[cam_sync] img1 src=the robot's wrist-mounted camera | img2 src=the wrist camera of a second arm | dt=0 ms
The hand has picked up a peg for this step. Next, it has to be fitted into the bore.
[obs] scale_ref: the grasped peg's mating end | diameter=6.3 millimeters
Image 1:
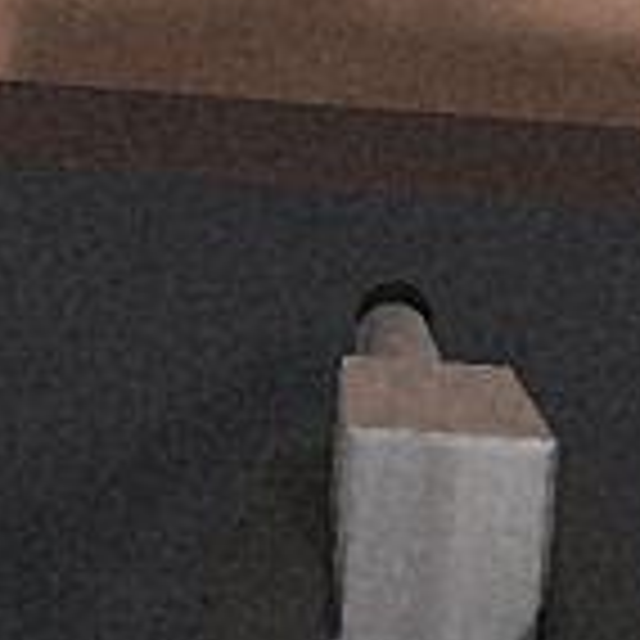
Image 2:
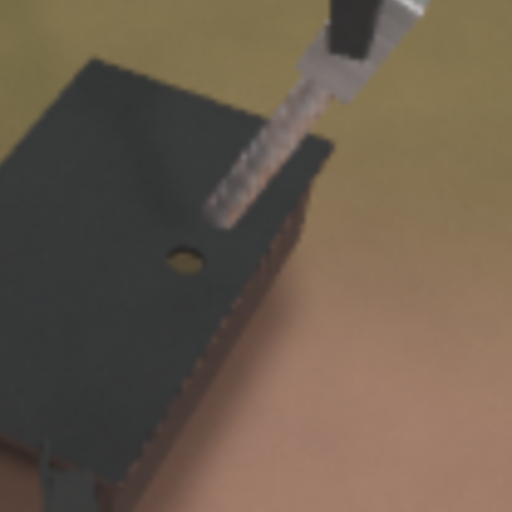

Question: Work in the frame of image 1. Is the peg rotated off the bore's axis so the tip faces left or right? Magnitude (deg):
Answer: Left, 2°
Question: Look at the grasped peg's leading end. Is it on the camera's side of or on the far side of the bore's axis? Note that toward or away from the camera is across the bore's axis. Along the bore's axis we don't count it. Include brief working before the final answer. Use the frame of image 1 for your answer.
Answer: Image 1: tip at [392, 340], bore at [394, 315]
Image 2: tip at [218, 215], bore at [185, 259]
Let g be the gap along the axis, d the offset away from image 1's camera, and s the offset to the right in image 1
s ≈ -0.3 mm
In image 1 it looks 2.1 mm out along the axis: 0.49 g + 0.87 d = 2.1
In image 2 it looks 8.7 mm out along the axis: 0.72 g + 0.14 d - 0.68 s = 8.7
Solving: g = 12.7 mm, d = -4.8 mm
Answer: Camera's side
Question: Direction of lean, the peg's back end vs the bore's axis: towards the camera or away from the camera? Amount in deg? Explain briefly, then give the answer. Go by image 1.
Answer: If it were straight, the peg would be seen about 30° from end-on
It's seen about 9° from end-on
Its back end leans 30 - 9 = 21° towards the camera, so its tip points away from the camera
Answer: Towards, 21°
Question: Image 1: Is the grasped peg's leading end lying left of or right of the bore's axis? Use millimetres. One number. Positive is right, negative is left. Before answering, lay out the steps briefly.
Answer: Tip at [392, 340], bore at [394, 315]
Gap along the axis ≈ 12.8 mm
Pushed straight in, it lands at [390, 269]
Its miss has a component of 2.8 px left
Scale that way ≈ 10.73 px/mm
Offset = 2.8 / 10.73 = 0.3 mm
Answer: -0.3
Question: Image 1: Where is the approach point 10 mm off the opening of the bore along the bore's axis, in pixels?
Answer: [397, 372]
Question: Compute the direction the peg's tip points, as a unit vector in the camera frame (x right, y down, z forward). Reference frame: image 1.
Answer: [-0.02, 0.08, 1.00]
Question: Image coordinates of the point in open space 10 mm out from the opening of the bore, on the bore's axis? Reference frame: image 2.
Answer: [191, 220]
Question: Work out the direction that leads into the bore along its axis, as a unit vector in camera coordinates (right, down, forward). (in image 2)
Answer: [-0.02, 0.63, 0.77]
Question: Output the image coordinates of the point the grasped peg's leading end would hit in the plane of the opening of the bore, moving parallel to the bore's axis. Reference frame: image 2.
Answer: [210, 265]
